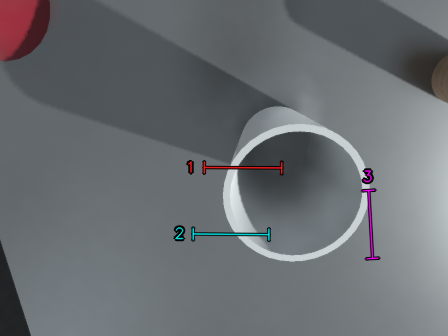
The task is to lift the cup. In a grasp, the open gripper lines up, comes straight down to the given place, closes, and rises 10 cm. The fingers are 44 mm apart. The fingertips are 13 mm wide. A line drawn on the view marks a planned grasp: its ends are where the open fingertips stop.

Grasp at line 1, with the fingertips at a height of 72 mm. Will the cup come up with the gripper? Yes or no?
Yes
